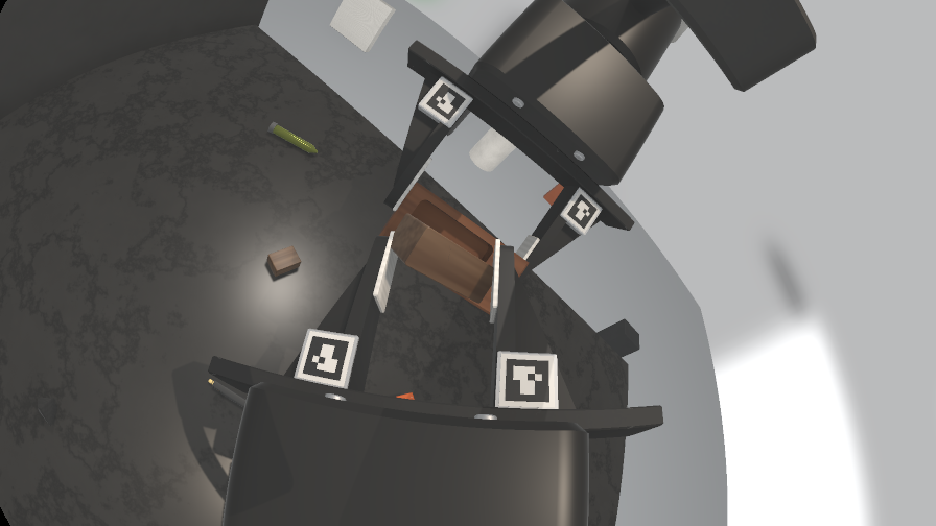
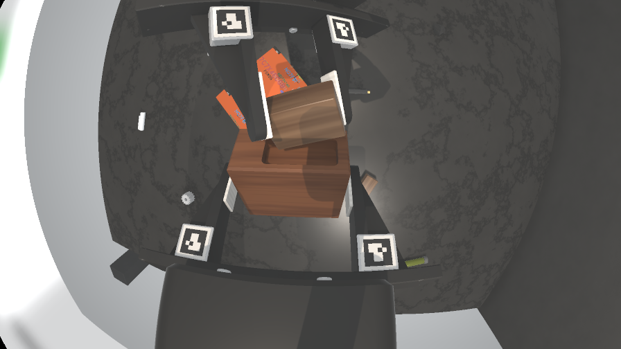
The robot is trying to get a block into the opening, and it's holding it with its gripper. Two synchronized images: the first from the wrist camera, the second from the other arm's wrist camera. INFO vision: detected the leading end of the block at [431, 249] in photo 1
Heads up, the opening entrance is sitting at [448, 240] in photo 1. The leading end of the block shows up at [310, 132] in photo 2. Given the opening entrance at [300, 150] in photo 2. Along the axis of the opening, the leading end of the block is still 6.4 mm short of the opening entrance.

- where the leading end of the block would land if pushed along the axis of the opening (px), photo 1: [429, 246]
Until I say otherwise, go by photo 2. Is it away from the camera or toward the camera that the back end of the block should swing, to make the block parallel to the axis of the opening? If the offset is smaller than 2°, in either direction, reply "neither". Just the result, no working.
neither
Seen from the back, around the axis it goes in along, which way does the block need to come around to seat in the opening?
Clockwise
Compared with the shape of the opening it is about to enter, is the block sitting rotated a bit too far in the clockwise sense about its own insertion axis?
No
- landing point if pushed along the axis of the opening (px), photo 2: [310, 141]
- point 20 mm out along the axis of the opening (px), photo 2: [299, 120]
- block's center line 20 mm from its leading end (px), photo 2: [296, 101]
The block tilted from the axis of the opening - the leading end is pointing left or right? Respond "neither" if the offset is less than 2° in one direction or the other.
right
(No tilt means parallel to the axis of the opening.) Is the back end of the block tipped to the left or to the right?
left
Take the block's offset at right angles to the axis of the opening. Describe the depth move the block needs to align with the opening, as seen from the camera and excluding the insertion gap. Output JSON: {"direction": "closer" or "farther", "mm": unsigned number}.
{"direction": "closer", "mm": 6}
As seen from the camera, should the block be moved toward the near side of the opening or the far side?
near
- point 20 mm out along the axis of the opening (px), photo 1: [456, 248]
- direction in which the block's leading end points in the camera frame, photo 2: [0.28, 0.53, 0.80]
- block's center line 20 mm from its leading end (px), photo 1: [453, 266]
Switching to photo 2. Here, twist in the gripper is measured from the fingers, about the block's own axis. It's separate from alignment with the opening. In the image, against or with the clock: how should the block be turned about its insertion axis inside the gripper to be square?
against the clock
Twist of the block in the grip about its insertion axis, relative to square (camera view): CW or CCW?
CW
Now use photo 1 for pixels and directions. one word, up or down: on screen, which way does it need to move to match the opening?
up
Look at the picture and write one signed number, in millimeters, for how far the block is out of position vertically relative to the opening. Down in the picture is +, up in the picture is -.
+2 mm
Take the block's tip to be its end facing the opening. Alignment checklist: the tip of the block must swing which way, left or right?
right
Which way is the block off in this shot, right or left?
It's off to the left.
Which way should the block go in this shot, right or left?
It should go right.
